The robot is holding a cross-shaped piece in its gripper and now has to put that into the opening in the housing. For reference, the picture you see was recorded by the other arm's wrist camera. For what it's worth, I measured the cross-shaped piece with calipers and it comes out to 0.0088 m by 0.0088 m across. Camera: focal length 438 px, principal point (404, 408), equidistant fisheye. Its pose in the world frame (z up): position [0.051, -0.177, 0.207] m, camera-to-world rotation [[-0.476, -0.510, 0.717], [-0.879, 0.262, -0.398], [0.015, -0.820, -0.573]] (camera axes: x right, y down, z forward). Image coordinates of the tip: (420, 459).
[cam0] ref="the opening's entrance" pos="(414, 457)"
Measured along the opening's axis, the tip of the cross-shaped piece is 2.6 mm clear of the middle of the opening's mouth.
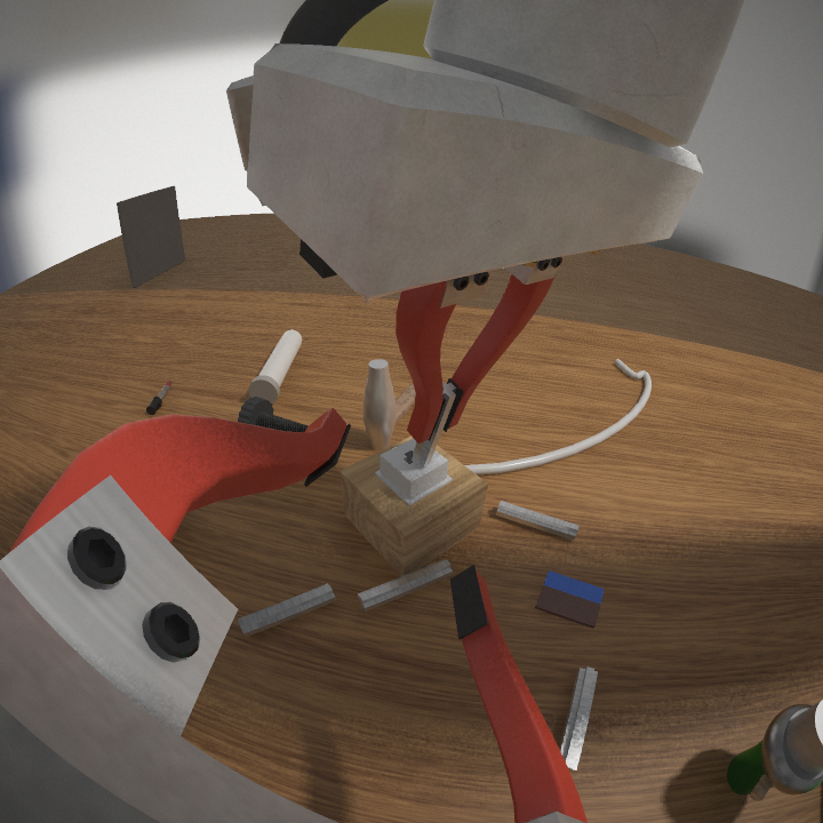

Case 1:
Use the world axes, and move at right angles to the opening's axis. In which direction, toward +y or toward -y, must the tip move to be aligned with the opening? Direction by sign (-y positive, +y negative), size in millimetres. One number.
-0.6
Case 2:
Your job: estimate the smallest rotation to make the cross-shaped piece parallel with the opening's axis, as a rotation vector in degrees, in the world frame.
[-3, 15, 0]
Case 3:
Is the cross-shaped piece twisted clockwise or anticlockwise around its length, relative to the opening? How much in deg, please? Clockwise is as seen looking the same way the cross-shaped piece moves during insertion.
0.0 deg
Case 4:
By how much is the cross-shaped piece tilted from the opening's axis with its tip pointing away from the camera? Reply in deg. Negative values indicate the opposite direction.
11.4
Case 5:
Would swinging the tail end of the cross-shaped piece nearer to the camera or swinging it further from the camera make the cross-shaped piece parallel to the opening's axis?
Further
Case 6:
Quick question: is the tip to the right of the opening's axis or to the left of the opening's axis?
Right
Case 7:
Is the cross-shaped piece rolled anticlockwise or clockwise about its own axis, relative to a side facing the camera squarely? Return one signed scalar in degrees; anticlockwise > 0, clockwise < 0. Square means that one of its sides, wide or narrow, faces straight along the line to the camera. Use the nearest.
-35.6
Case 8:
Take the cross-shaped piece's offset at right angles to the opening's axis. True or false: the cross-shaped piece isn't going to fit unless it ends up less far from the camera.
False
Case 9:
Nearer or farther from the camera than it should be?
nearer
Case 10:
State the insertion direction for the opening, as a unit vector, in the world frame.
[0.00, 0.00, -1.00]
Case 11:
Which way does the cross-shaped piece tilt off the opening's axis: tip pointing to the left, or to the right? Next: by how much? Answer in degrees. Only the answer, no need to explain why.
10.1 deg left
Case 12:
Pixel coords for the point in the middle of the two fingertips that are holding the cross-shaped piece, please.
(431, 429)
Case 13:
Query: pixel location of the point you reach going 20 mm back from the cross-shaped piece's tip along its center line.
(430, 432)
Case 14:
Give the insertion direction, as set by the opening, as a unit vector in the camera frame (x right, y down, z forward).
[-0.01, 0.82, 0.57]
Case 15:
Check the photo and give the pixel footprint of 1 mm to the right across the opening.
2.1
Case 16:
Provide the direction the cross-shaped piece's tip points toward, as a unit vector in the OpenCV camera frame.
[-0.18, 0.67, 0.72]
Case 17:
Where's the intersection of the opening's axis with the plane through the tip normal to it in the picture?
(414, 453)
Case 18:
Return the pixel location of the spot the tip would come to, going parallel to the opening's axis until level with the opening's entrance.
(420, 463)
